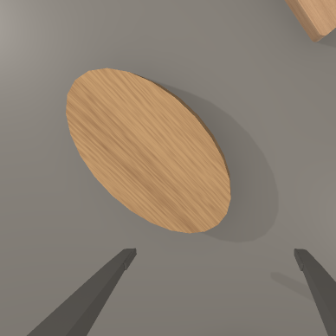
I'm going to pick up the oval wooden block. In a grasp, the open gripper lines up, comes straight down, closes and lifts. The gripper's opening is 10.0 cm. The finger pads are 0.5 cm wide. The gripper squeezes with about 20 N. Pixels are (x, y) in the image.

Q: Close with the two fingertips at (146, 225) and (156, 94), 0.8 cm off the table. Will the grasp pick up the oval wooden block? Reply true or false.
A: false
